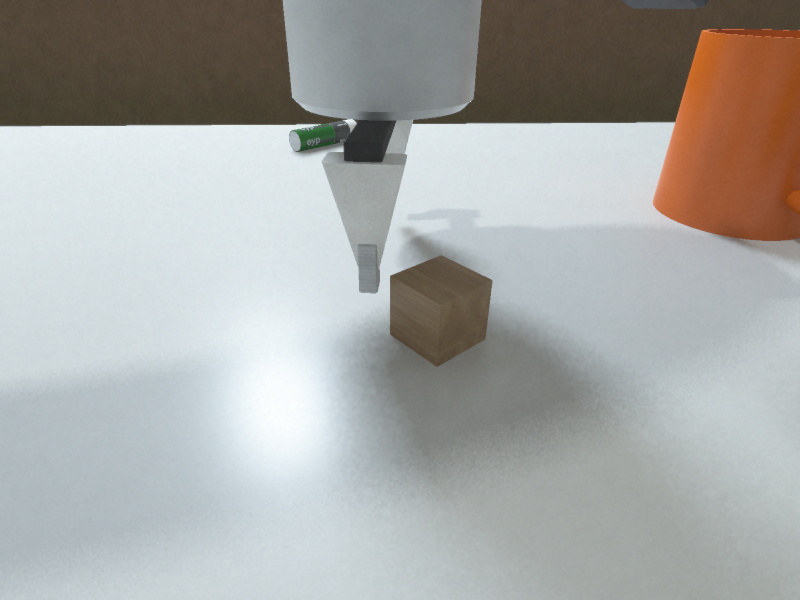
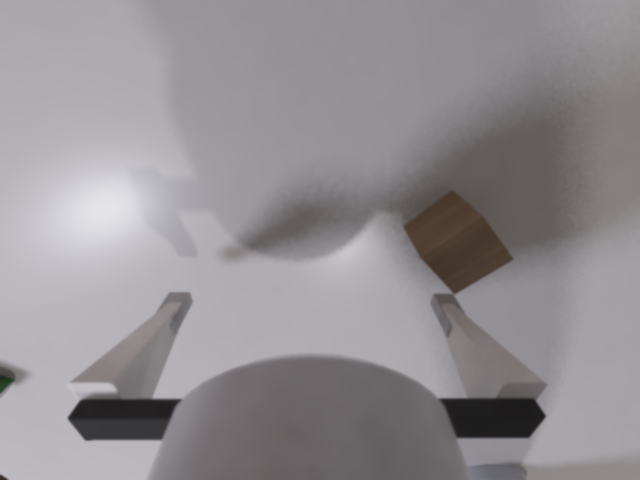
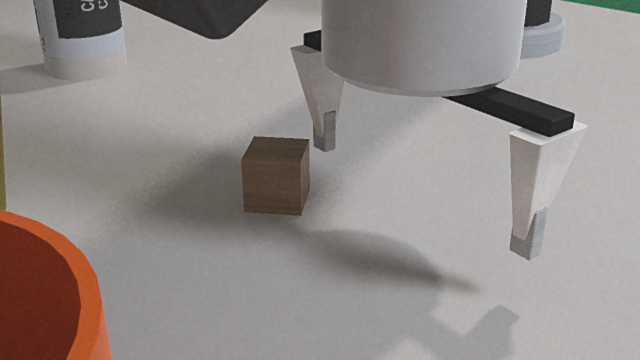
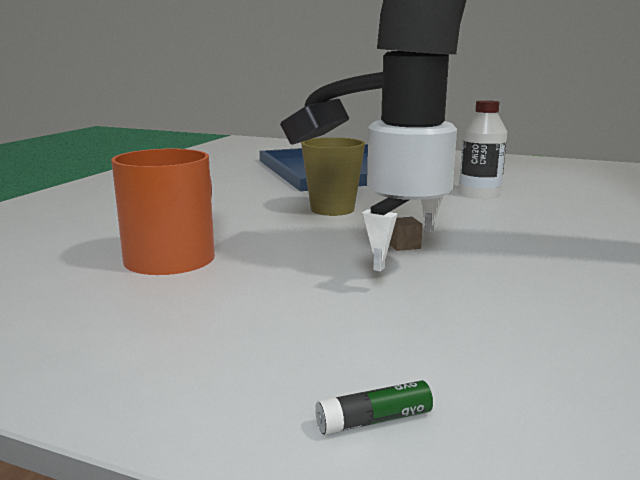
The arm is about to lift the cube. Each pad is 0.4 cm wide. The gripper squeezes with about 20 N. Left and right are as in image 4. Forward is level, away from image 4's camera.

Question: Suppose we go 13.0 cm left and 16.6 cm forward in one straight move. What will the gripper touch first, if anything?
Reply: The cube
